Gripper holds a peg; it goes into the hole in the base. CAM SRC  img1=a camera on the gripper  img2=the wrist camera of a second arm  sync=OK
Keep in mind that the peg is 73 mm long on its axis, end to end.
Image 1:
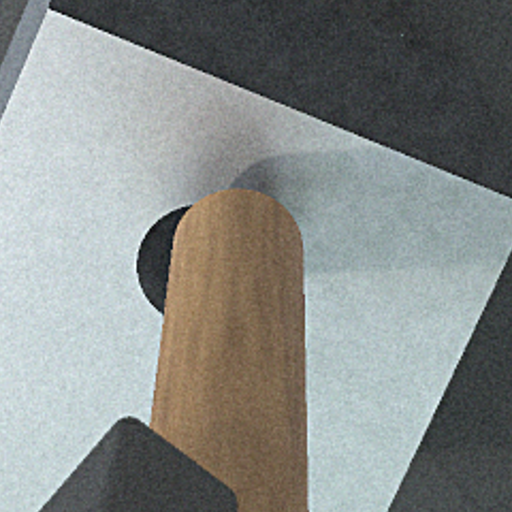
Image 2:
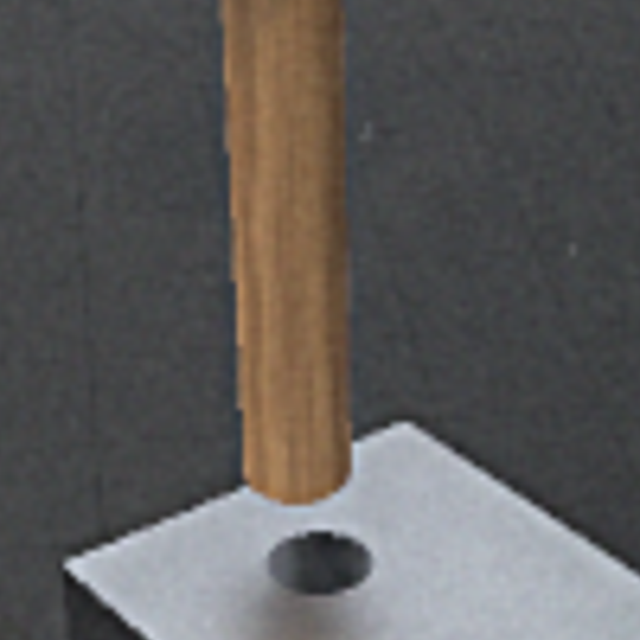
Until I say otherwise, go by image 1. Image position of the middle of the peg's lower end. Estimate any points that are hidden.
(238, 246)
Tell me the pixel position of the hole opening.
(200, 265)
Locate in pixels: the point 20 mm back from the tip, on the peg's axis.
(231, 364)
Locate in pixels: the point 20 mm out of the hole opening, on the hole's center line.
(204, 377)
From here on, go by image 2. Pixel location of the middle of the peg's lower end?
(298, 480)
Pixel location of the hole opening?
(319, 562)
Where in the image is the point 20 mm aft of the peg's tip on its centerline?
(291, 270)
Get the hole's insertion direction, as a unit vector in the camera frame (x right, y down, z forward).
[-0.01, 0.84, 0.54]
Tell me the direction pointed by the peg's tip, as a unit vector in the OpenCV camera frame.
[0.00, 0.82, 0.58]
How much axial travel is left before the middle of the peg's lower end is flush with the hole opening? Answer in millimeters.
6 mm
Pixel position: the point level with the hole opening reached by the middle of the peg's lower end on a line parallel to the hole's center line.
(299, 536)
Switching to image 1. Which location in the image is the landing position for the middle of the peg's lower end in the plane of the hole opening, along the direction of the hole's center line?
(236, 219)
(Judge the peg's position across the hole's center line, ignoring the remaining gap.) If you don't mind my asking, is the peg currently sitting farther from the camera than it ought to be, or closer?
closer
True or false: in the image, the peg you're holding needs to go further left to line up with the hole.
True
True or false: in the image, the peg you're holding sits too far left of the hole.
False
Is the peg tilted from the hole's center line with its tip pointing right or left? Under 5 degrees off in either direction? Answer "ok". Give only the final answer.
ok
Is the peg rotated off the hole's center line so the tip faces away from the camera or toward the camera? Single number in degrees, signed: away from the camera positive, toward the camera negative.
-1
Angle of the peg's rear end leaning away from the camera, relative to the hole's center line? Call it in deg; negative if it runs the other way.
+1
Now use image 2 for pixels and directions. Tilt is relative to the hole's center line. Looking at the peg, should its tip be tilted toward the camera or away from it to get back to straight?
toward
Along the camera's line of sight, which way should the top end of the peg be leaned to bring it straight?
Away from the camera
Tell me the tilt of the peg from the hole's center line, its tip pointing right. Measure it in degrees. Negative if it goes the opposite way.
+1
